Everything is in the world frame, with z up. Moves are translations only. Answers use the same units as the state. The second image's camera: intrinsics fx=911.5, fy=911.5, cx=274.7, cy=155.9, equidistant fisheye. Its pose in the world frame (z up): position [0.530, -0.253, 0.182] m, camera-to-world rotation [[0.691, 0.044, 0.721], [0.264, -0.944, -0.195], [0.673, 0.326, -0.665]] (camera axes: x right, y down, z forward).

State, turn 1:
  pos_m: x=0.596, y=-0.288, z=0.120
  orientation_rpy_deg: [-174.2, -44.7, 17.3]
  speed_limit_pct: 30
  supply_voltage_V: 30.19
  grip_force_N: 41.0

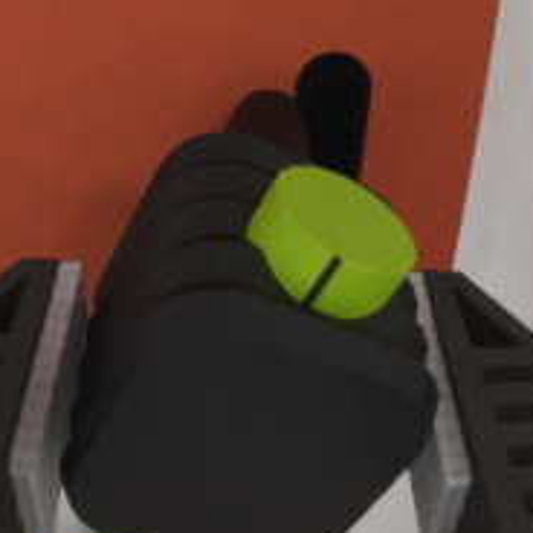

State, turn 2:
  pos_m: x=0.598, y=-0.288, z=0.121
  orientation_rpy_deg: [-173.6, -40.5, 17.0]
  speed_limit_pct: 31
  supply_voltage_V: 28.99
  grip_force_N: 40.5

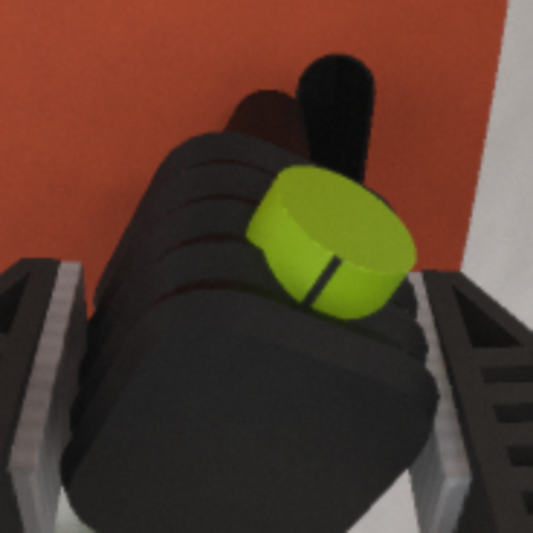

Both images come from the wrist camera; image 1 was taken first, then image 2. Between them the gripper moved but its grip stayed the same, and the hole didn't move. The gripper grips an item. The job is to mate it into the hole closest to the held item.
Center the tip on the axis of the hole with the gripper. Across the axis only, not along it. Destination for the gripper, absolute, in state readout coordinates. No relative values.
x=0.607, y=-0.283, z=0.128

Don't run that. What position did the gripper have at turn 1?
x=0.596, y=-0.288, z=0.120
